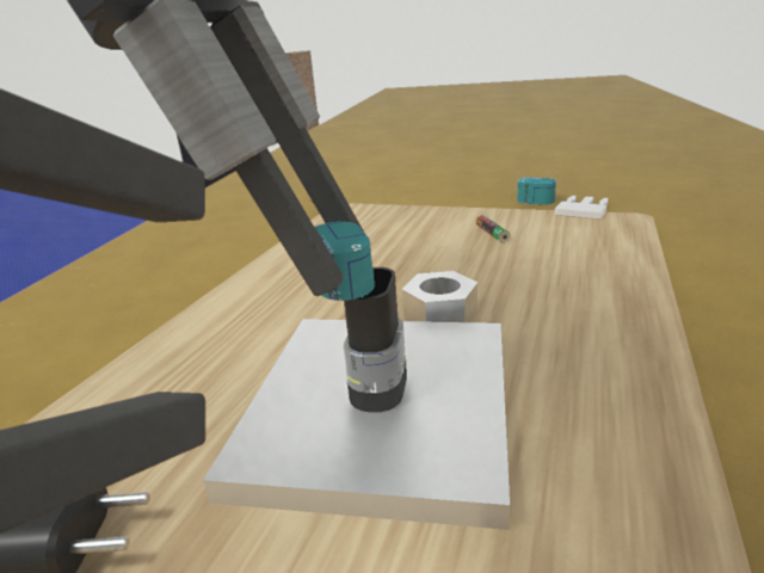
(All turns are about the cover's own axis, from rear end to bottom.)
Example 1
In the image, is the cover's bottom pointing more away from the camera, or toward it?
Away
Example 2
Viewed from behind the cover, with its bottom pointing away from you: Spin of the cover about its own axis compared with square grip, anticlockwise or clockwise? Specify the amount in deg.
27.7 deg anticlockwise
